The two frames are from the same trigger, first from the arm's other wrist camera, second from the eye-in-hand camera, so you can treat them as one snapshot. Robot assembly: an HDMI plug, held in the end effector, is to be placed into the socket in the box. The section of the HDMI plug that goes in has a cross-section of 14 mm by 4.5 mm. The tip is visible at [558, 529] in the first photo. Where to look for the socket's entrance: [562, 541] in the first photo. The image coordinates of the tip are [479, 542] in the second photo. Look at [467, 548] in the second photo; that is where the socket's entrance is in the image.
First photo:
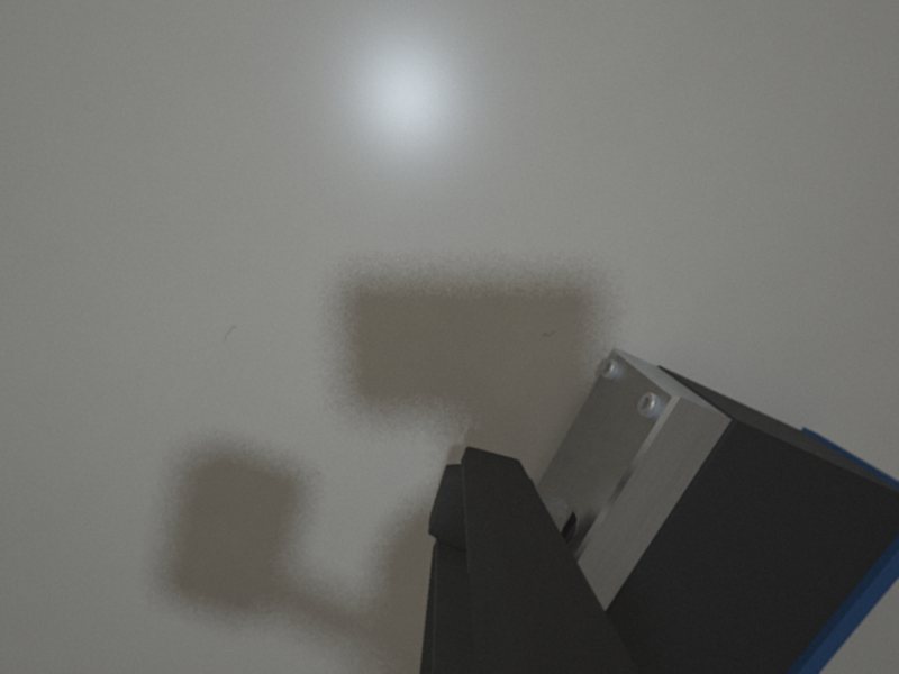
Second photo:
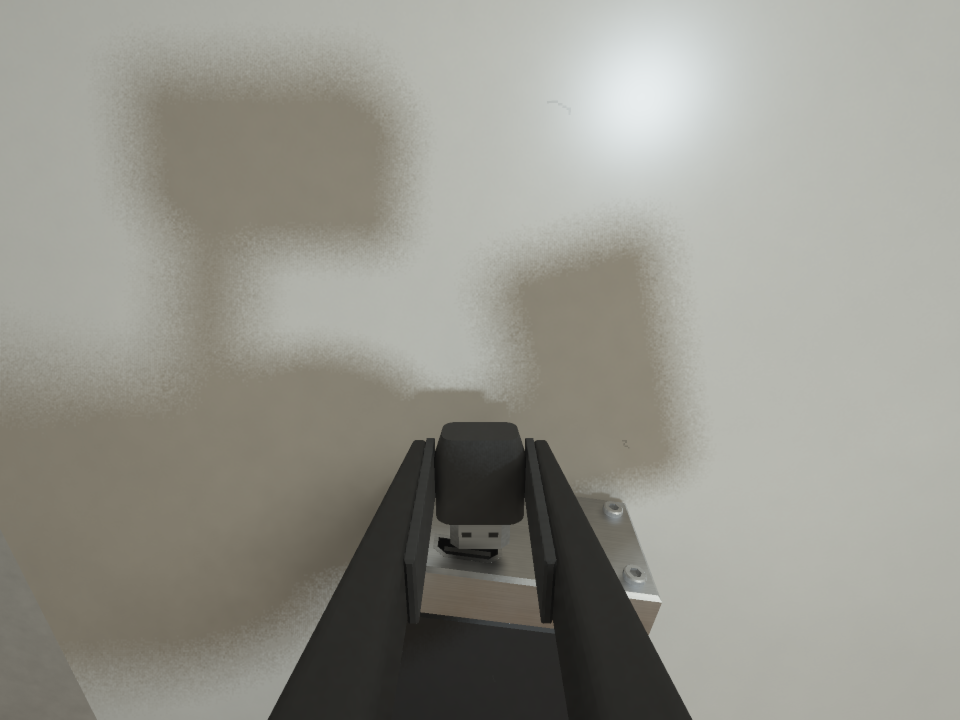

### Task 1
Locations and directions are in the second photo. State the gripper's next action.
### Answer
Swing the HDMI plug's rear end 9° right, pivoting on its tip. Shift the HDMI plug 2.6 mm left. Then guide it straight in.
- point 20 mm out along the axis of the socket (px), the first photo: [488, 512]
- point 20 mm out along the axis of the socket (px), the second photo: [480, 481]
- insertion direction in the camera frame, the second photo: [-0.15, 0.90, 0.40]
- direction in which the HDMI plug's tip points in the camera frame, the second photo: [0.00, 0.93, 0.37]
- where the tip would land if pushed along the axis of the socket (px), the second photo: [478, 550]
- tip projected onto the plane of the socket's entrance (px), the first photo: [567, 533]

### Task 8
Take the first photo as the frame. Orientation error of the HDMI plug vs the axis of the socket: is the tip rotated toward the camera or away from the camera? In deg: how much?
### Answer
6° toward

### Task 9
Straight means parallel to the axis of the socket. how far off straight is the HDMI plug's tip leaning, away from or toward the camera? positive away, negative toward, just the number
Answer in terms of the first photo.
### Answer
-6°

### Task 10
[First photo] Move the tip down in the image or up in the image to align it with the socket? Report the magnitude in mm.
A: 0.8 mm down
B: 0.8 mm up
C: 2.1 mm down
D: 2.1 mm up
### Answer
C

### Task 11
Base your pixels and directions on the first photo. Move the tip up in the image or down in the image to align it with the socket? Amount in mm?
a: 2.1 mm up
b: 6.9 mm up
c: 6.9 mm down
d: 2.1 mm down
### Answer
d
